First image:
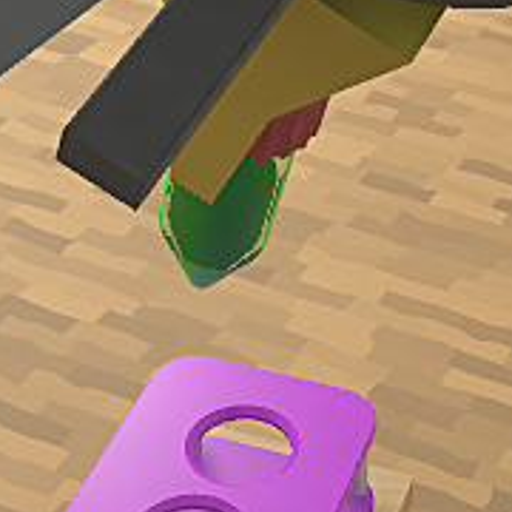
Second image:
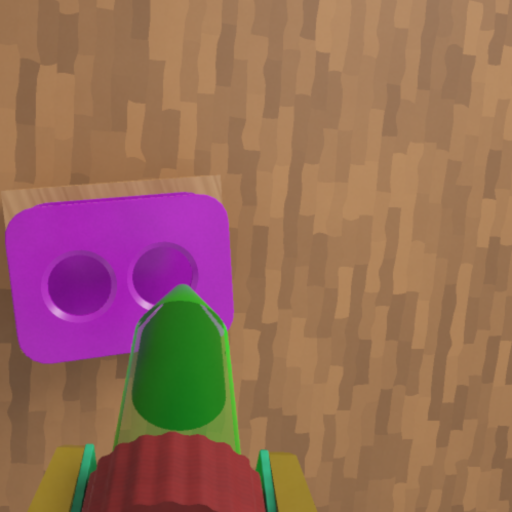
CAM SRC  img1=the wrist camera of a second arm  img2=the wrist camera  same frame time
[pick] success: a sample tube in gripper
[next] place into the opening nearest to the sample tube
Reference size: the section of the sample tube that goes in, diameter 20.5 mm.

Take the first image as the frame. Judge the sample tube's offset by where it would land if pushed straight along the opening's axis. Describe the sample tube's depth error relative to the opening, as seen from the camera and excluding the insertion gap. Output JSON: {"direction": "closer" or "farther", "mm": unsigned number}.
{"direction": "farther", "mm": 2.3}

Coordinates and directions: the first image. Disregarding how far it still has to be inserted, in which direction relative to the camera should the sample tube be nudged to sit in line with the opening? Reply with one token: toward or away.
toward

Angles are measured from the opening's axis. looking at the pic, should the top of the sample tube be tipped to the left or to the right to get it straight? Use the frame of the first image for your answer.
left

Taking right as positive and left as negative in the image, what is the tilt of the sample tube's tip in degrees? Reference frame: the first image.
-11°

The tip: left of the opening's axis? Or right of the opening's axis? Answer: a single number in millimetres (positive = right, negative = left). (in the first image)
-5.7

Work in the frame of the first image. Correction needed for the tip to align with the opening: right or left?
right

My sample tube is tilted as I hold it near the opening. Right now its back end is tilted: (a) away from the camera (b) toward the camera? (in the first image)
b
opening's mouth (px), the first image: (242, 445)
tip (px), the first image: (201, 277)
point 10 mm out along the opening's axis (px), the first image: (240, 413)
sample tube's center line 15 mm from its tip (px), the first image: (212, 233)
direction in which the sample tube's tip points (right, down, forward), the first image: [-0.26, 0.41, 0.87]
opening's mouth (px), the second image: (163, 277)
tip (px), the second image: (182, 292)
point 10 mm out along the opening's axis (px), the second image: (167, 283)
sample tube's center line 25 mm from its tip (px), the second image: (180, 360)
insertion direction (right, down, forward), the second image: [-0.18, -0.12, 0.98]
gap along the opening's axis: 45.9 mm
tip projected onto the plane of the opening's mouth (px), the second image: (160, 260)
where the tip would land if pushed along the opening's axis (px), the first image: (216, 439)

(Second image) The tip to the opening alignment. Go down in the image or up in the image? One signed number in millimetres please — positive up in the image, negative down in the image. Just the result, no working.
-6.1
